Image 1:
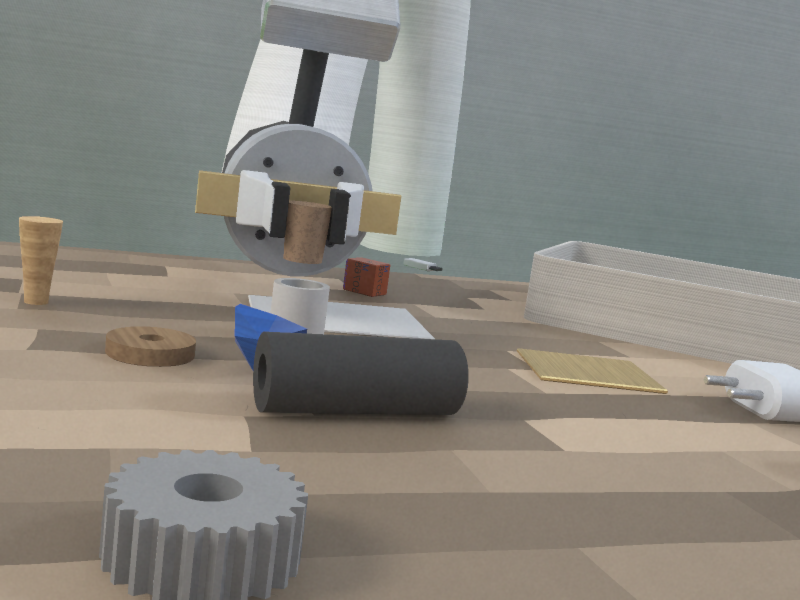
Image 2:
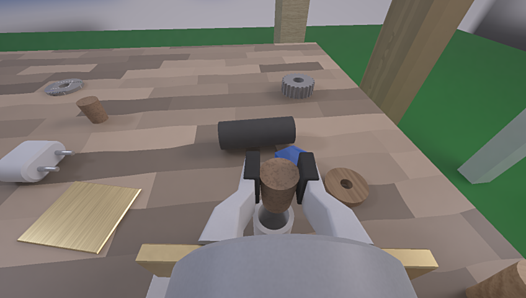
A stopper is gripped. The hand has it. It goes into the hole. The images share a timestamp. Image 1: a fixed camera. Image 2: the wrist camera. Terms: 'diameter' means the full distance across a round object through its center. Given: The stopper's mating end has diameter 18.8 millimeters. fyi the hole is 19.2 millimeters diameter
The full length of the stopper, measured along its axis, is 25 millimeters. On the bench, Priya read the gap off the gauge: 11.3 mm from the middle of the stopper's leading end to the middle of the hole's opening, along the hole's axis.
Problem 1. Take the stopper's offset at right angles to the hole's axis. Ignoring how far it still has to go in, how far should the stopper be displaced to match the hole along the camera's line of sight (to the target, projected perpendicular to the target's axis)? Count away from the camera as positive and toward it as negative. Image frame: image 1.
+3.6 mm

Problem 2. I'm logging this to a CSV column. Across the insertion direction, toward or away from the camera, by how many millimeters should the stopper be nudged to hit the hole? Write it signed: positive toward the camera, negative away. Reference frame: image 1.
-3.6

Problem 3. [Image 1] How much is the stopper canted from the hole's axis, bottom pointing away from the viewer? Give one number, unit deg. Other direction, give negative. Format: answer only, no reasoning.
0
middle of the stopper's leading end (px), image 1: (302, 260)
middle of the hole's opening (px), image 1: (302, 283)
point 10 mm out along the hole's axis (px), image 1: (304, 262)
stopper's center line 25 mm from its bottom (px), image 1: (309, 204)
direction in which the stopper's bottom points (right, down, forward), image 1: [-0.13, 0.97, 0.18]
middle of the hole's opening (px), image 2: (273, 214)
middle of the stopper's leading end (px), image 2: (276, 199)
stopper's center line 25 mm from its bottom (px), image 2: (279, 172)
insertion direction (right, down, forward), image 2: [-0.01, 0.71, 0.71]
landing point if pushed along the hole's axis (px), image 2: (275, 209)
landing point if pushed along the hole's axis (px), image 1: (299, 285)
